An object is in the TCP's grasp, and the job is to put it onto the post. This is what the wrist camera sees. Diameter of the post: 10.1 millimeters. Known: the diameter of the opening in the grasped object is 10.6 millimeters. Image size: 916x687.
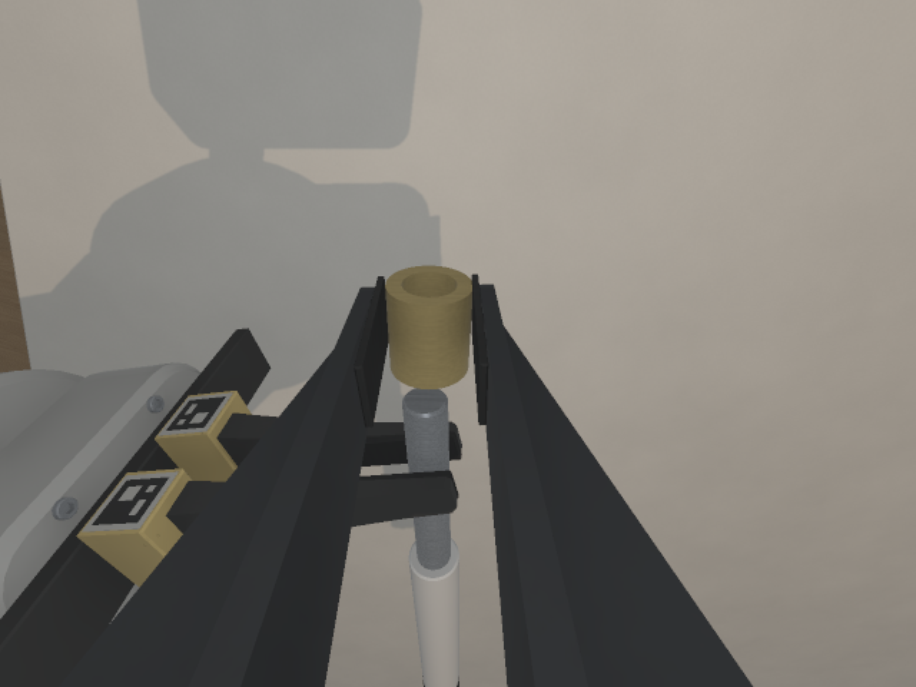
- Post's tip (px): (425, 399)
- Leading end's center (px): (429, 365)
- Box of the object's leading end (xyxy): [390, 343, 468, 390]
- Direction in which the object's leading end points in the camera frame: [-0.03, 0.83, 0.56]
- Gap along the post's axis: 7.0 mm
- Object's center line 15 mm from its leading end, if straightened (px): (426, 305)
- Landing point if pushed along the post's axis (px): (430, 389)
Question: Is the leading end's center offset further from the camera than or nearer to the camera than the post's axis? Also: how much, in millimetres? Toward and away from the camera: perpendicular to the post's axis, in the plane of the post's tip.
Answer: Further, 3.0 mm
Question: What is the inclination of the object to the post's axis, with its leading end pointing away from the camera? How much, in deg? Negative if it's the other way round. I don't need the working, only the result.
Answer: -1.2
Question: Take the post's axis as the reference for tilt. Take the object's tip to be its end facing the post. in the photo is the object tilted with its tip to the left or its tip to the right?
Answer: left
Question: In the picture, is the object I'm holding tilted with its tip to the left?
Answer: Yes
